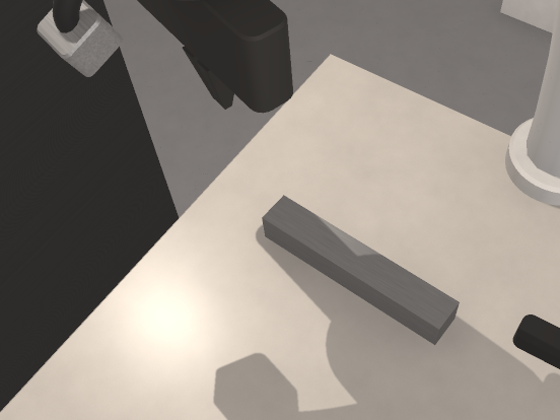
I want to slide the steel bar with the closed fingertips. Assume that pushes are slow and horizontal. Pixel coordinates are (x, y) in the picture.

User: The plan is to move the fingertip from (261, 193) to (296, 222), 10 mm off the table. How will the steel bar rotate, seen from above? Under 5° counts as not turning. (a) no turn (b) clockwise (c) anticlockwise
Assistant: a
